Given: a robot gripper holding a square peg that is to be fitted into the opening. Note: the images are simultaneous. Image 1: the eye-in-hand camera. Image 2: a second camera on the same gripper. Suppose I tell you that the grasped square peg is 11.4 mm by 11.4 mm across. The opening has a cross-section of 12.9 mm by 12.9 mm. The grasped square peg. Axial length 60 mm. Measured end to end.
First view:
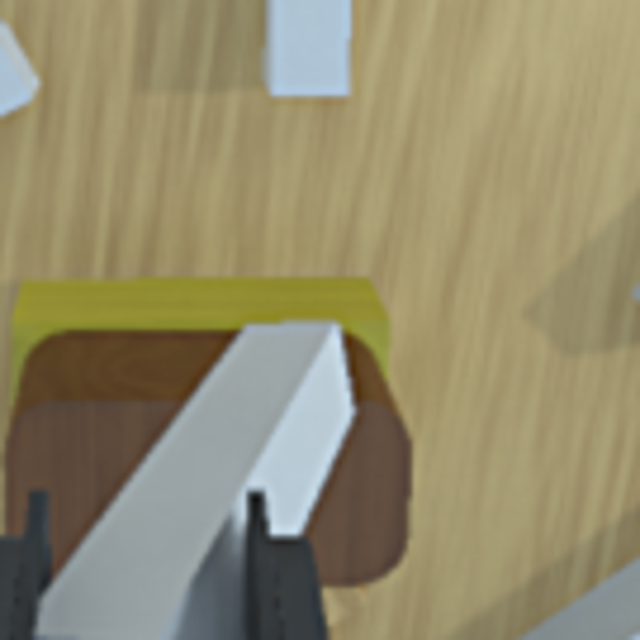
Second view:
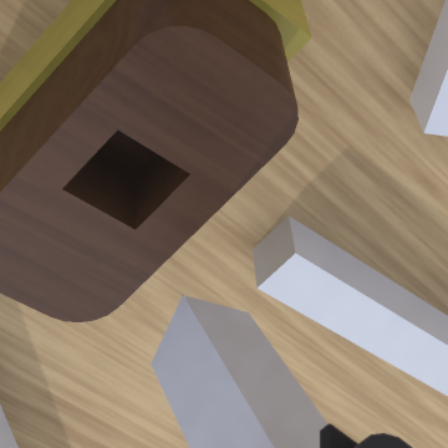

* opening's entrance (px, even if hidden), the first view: (200, 499)
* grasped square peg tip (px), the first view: (299, 368)
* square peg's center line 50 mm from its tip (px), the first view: (148, 625)
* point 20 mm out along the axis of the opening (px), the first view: (208, 599)
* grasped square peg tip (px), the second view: (200, 337)
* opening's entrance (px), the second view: (126, 181)
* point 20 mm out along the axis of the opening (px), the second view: (122, 279)
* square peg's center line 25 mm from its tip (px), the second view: (256, 434)
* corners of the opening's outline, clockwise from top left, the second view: (117, 129), (190, 174), (135, 229), (61, 189)
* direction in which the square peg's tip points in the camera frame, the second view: [-0.42, -0.24, 0.88]
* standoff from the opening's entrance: 8.7 mm
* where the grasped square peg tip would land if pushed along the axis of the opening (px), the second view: (198, 295)
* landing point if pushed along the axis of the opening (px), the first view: (290, 337)
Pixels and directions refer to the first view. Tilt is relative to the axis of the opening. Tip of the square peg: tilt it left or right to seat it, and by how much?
Left by 21°
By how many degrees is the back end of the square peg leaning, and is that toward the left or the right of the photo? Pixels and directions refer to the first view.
21°, toward the left.
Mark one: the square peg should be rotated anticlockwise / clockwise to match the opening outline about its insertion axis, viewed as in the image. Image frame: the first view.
clockwise
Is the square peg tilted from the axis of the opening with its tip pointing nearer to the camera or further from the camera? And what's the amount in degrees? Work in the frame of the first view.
further, 5 deg
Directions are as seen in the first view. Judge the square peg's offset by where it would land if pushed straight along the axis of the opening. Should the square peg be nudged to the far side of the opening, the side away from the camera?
Yes
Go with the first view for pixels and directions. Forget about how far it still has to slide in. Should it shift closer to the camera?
No
